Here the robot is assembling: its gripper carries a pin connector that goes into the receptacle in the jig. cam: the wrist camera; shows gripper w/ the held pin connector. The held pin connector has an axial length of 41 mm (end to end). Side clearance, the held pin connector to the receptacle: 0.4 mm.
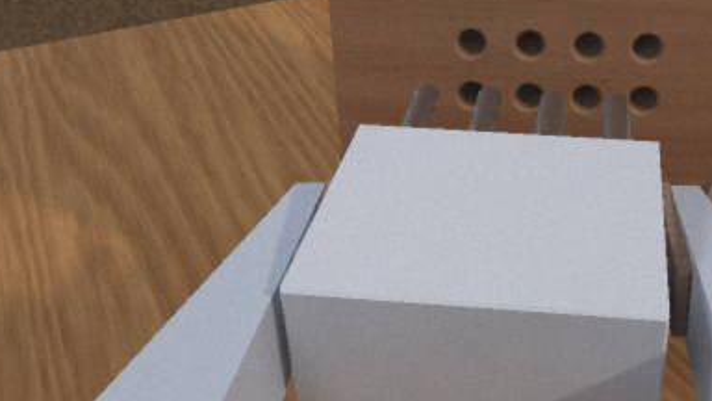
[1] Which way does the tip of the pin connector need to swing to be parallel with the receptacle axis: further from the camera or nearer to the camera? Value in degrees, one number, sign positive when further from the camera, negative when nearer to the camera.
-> +3

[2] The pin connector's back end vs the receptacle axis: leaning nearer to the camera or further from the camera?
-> further

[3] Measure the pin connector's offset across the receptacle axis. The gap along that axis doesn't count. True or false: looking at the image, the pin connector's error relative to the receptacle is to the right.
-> False

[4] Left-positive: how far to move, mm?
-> -4.5 mm

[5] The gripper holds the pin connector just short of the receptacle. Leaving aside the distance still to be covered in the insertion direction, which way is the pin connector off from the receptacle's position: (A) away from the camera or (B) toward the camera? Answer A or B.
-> A

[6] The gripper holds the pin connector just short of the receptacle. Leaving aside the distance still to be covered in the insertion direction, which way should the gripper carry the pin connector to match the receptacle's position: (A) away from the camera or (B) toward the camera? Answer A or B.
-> B

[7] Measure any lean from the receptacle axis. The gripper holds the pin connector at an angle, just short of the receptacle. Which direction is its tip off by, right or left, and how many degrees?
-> Right, 3 degrees

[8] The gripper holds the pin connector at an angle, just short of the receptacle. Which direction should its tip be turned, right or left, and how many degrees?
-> Left, 3 degrees

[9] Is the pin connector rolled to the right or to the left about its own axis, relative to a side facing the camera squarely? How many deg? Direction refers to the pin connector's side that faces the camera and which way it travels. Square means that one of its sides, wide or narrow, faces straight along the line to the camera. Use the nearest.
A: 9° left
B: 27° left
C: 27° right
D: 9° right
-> A

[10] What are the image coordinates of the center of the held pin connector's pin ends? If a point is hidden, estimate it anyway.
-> (521, 125)

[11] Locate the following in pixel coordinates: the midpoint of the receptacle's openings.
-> (558, 72)

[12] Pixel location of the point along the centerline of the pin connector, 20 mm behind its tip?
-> (502, 225)

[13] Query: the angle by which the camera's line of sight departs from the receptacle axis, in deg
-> 26

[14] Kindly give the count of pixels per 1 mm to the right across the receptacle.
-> 7.2

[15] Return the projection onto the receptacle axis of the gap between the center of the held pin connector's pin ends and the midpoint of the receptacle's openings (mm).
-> 10.3

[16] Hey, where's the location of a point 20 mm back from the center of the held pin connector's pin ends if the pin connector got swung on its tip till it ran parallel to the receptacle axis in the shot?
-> (512, 218)

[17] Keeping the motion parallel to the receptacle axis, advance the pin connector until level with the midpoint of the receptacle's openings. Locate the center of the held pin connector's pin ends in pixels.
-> (524, 88)
